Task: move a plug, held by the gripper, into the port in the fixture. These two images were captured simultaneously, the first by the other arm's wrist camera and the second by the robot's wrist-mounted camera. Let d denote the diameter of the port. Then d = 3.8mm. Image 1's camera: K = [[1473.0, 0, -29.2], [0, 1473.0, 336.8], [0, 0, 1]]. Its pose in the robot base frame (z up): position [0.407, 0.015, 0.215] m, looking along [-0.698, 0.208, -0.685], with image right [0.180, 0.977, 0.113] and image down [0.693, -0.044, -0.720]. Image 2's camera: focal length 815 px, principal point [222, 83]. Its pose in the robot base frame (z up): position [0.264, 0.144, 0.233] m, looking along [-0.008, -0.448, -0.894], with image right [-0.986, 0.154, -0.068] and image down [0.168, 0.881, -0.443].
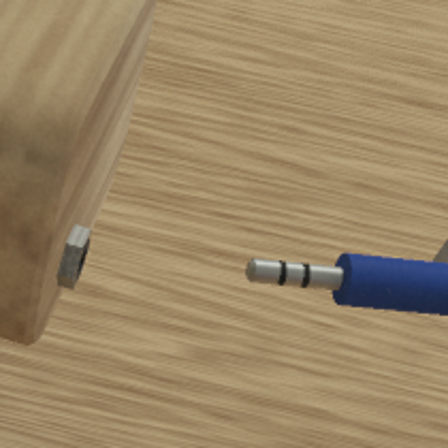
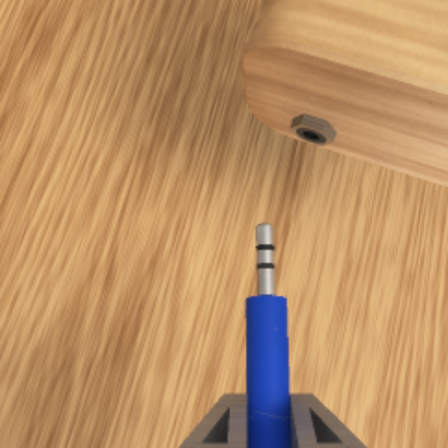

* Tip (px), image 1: [248, 269]
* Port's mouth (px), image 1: [82, 259]
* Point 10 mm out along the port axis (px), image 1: [145, 279]
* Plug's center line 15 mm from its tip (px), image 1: [348, 279]
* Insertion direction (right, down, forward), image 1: [-0.94, -0.30, 0.16]
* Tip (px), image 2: [264, 224]
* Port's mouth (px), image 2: [311, 135]
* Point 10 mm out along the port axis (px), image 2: [296, 177]
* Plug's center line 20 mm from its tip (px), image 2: [267, 332]
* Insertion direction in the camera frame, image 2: [0.35, -0.85, 0.39]
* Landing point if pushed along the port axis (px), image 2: [304, 116]
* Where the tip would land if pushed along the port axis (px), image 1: [88, 221]

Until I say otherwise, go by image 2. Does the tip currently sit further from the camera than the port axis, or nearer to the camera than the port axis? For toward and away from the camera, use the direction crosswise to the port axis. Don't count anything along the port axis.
Nearer

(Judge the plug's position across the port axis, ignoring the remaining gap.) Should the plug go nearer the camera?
No

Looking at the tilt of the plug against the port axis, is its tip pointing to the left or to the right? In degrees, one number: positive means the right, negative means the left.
-21

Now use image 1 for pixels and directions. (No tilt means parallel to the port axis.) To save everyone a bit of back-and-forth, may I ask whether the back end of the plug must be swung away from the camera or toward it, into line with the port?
Toward

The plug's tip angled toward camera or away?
toward
